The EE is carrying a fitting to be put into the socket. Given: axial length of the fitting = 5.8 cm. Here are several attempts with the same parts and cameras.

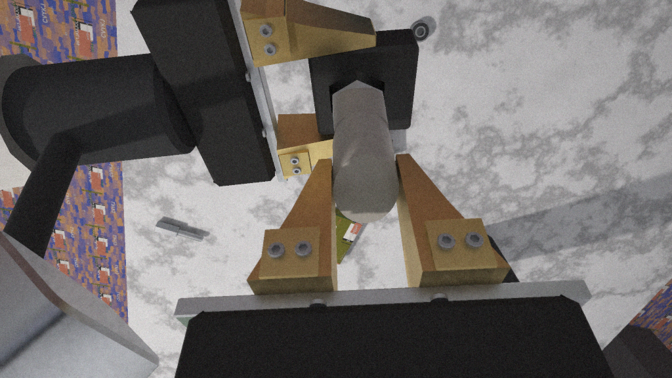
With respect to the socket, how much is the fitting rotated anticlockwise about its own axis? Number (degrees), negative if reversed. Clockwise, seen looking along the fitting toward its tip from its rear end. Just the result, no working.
0
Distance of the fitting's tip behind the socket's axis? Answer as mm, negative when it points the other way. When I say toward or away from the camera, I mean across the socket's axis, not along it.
0.0
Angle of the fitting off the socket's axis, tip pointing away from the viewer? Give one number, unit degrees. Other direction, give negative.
0
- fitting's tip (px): x=357, y=103
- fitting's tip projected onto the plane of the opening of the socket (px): x=357, y=98
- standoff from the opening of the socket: 4.5 mm

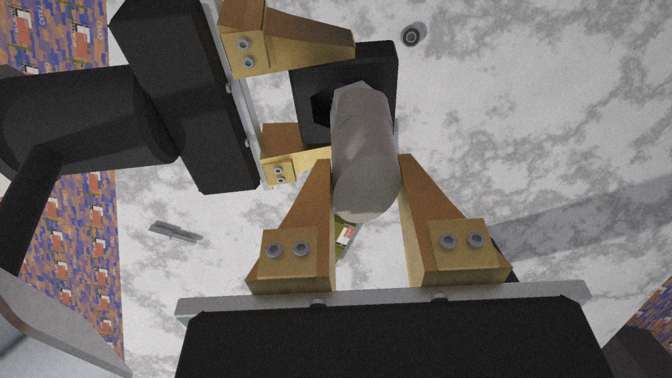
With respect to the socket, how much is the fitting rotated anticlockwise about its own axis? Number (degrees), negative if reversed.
-14
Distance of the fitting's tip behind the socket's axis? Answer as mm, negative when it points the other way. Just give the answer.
-2.9
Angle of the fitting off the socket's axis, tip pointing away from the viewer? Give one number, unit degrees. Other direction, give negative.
0
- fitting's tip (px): x=356, y=103
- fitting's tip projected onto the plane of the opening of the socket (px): x=355, y=102
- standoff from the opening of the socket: 0.9 mm

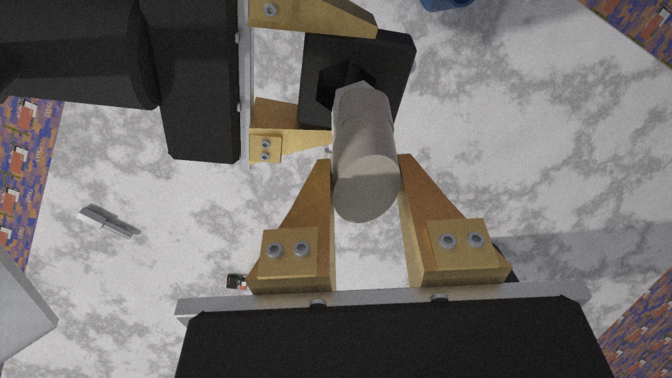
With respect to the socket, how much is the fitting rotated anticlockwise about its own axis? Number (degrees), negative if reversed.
0
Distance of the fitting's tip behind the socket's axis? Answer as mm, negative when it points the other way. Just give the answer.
6.7
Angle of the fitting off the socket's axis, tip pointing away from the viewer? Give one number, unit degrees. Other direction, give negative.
-7
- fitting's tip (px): x=357, y=103
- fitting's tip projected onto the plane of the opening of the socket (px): x=357, y=101
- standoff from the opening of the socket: 1.6 mm

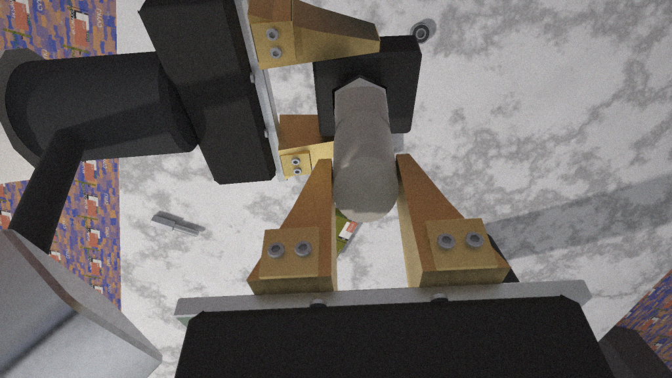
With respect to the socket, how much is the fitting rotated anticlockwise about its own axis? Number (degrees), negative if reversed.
2
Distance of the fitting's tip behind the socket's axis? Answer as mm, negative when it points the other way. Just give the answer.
-4.3
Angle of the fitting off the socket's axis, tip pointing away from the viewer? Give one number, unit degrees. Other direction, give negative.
-1
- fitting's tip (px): x=360, y=100
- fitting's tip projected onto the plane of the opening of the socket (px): x=359, y=94
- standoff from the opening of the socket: 5.3 mm

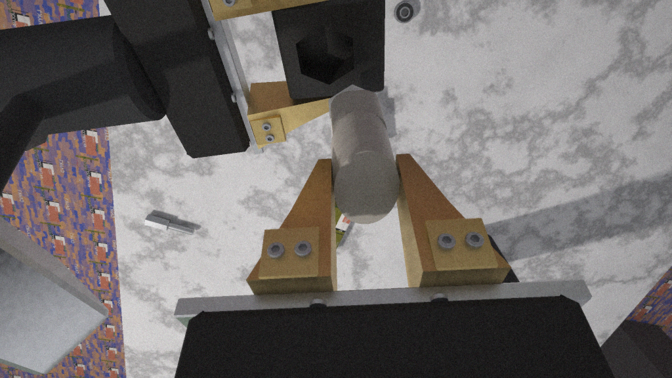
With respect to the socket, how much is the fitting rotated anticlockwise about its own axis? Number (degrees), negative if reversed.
-1
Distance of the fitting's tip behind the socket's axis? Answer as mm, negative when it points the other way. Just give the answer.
19.7
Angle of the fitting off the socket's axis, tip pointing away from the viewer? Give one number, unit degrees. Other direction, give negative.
2
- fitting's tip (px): x=353, y=108
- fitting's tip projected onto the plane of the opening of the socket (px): x=351, y=90
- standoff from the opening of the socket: 16.0 mm

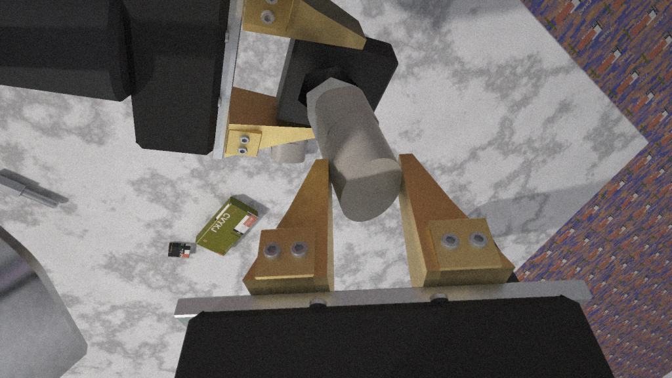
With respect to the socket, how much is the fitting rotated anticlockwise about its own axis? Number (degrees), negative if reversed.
18
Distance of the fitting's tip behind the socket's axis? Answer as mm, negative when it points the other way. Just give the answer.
-2.0
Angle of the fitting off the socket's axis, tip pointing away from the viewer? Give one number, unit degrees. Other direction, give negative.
-4
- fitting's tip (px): x=330, y=100
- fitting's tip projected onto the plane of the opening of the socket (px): x=328, y=89
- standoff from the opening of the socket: 8.7 mm

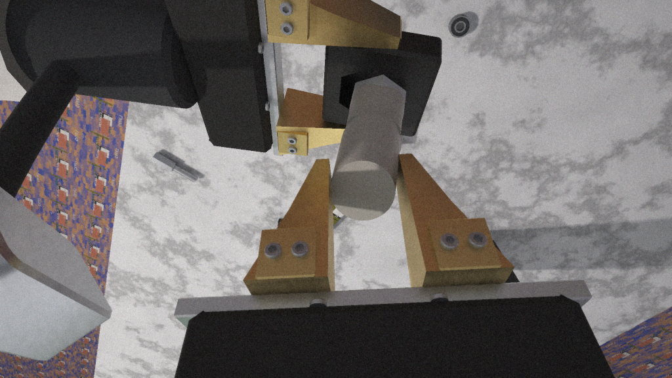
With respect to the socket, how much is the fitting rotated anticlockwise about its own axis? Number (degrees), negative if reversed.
1
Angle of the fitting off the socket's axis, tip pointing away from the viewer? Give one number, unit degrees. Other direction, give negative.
0
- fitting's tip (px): x=378, y=97
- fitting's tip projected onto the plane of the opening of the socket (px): x=378, y=96
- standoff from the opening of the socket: 0.3 mm

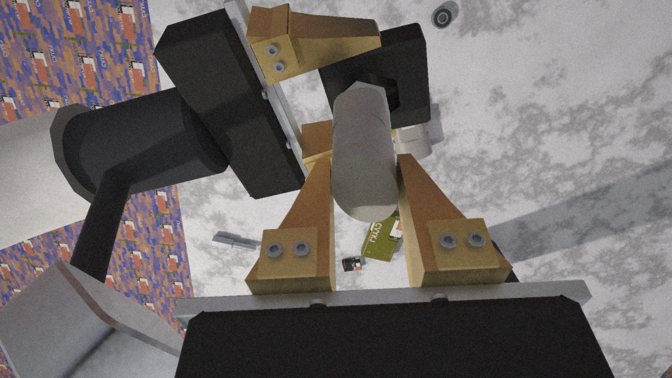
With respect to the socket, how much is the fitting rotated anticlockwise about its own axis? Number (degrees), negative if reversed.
2
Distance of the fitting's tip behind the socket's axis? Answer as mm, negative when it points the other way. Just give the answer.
-2.2
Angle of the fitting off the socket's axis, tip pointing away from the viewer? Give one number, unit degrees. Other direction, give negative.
1
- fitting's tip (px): x=362, y=103
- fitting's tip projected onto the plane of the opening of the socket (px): x=362, y=96
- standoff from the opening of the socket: 5.8 mm
